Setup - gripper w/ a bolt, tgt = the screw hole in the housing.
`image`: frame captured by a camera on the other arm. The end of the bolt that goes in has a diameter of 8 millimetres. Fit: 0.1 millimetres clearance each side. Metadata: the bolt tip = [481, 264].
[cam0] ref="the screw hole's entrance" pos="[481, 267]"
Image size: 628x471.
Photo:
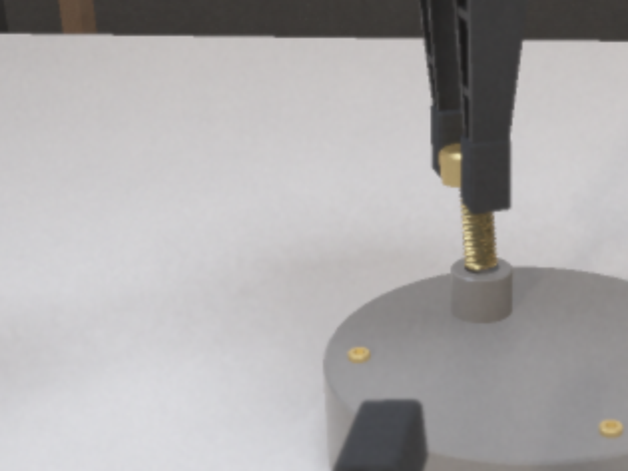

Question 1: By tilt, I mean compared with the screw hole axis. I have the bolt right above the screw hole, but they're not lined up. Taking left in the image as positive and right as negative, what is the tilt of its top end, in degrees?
5°
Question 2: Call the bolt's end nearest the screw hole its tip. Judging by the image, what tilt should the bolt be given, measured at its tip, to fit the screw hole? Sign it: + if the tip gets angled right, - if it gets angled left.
-5°
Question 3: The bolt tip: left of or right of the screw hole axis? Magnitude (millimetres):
left, 0.1 mm
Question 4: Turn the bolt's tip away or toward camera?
away
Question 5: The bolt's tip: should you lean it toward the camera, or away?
away
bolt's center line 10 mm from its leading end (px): [478, 223]
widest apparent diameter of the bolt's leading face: 32 px
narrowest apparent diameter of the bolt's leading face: 10 px
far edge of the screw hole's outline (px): [481, 260]
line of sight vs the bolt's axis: 73°
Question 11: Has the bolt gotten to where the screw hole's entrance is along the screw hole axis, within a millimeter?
yes
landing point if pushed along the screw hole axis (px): [481, 267]
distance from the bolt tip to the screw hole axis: 0.1 mm
